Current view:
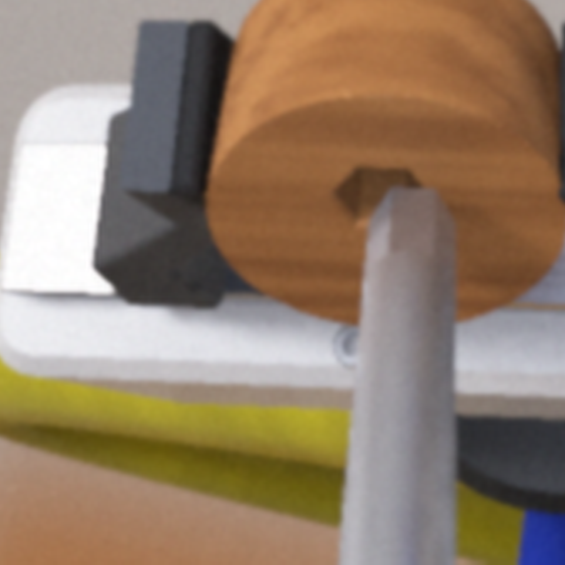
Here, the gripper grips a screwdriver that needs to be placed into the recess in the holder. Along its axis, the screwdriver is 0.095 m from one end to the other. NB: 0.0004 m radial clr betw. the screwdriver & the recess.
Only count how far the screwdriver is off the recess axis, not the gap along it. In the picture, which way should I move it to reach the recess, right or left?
left
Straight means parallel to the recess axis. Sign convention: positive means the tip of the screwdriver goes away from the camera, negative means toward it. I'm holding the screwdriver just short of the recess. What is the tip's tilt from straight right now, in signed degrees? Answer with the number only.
21
